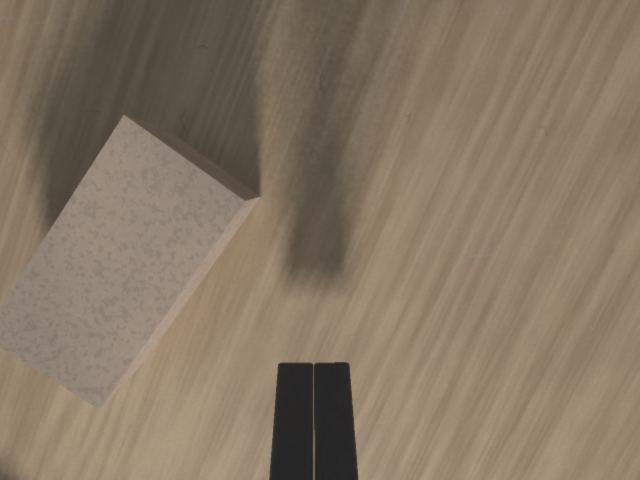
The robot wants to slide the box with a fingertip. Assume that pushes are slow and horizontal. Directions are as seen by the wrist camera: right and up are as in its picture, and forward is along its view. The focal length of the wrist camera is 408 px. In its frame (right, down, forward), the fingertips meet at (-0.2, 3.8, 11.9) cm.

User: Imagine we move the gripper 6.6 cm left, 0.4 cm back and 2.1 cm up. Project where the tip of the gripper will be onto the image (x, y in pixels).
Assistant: (79, 297)

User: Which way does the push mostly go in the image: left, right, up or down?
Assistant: left

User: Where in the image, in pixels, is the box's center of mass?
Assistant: (136, 258)

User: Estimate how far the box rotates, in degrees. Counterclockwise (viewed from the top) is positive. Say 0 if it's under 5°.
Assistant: -42

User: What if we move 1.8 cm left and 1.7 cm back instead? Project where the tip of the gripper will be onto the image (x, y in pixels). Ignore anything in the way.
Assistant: (242, 389)

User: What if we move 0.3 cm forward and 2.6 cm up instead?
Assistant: (313, 279)
